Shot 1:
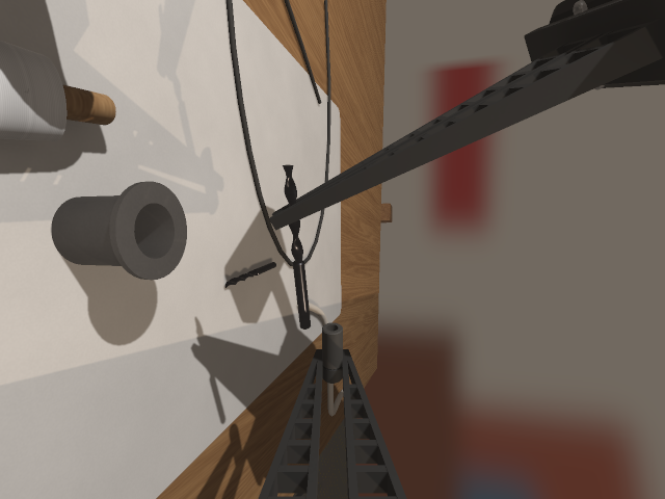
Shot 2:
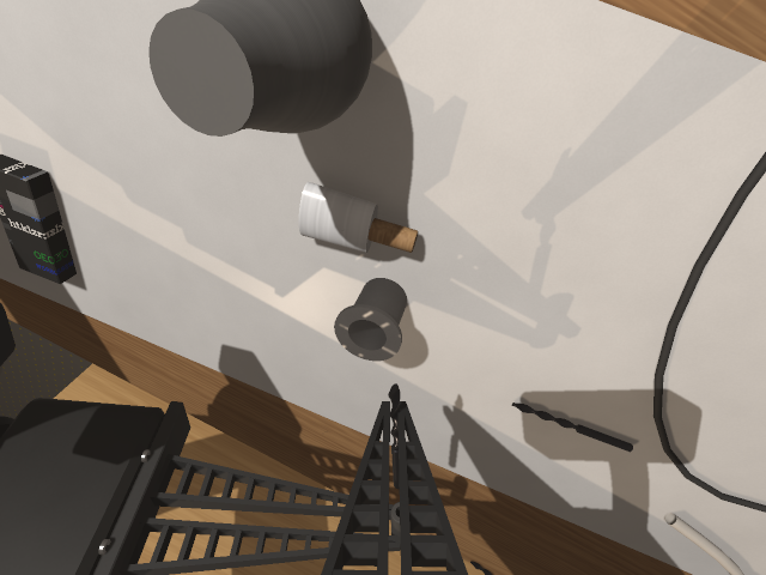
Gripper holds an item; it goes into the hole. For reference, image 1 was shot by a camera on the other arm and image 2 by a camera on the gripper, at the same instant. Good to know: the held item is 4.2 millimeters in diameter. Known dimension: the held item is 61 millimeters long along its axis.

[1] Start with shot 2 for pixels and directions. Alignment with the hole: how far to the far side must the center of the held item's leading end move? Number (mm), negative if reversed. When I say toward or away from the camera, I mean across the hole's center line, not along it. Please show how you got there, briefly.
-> Shot 2: leading end at [398, 484], hole at [401, 511]
Shot 1: leading end at [305, 326], hole at [332, 327]
Let g be the gap along the axis, d the offset away from shot 2's camera, and s the offset to the right in shot 2
s ≈ -1.2 mm
In shot 2 it looks 9.9 mm out along the axis: 0.37 g + 0.93 d + 0.01 s = 9.9
In shot 1 it looks 0.3 mm out along the axis: 0.84 g + 0.02 d + 0.55 s = 0.3
Solving: g = 0.9 mm, d = 10.3 mm
Answer: -10.3
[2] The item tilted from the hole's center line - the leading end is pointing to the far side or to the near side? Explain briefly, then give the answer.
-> If it were straight, the item would be seen about 24° from end-on
It's seen about 28° from end-on
Its back end leans 28 - 24 = 4° to the far side, so its leading end points to the near side
Answer: Near side
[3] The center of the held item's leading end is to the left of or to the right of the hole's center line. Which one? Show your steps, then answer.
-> Leading end at [398, 484], hole at [401, 511]
Gap along the axis ≈ 1.0 mm
Pushed straight in, it lands at [398, 485]
Its miss has a component of 2.9 px left
Scale that way ≈ 2.47 px/mm
Offset = 2.9 / 2.47 = 1.2 mm
Answer: Left
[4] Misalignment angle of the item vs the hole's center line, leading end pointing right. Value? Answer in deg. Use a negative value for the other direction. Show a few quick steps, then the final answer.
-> Leading end at [398, 484]
50 mm back along its center line: [394, 409]
If it were straight, that would be at [399, 417]
The difference has a component of 4.8 px left
At about 2.94 px/mm, that's 4.8 / 2.94 = 1.6 mm
Its back end leans asin(1.6 / 50) = 2° that way, so its leading end points right
Answer: 2
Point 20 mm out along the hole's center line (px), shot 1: [332, 280]
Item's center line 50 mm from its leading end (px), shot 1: [291, 199]
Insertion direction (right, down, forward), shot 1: [0.00, 0.93, 0.36]
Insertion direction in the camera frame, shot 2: [0.02, 0.76, 0.66]
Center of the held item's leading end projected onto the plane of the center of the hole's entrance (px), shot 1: [305, 329]
